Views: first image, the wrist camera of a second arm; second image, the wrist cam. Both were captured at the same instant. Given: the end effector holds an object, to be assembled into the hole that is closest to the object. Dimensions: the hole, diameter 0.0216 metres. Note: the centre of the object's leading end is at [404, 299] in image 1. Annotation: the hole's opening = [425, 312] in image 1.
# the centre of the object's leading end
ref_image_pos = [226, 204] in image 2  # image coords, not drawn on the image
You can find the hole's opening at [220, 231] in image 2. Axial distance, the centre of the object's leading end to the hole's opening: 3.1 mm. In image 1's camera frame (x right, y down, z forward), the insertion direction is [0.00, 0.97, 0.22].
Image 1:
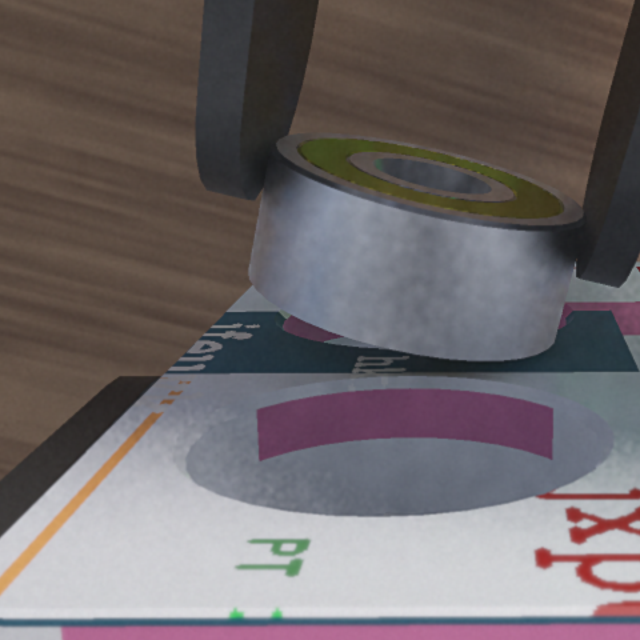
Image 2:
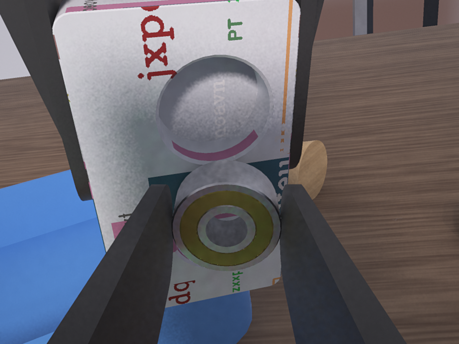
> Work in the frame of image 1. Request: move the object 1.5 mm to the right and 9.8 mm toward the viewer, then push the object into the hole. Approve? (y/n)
No. That move goes the wrong way. Swing the object's tail end 13 degrees to the left and 6 degrees away from the viewer, pivoting on its leading end. Shift the object 1.5 mm to the right and 9.8 mm away from the viewer. Then slide it straight in.
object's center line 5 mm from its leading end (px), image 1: [420, 229]
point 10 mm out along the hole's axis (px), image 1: [423, 181]
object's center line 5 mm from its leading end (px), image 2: [226, 219]
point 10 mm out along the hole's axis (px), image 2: [231, 262]
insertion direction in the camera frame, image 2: [-0.24, -0.53, 0.81]
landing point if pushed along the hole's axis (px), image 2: [223, 196]
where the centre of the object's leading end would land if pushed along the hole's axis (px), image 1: [405, 343]

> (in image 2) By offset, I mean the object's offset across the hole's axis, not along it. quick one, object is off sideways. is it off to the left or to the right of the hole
to the right

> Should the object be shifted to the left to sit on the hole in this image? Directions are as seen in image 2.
Yes
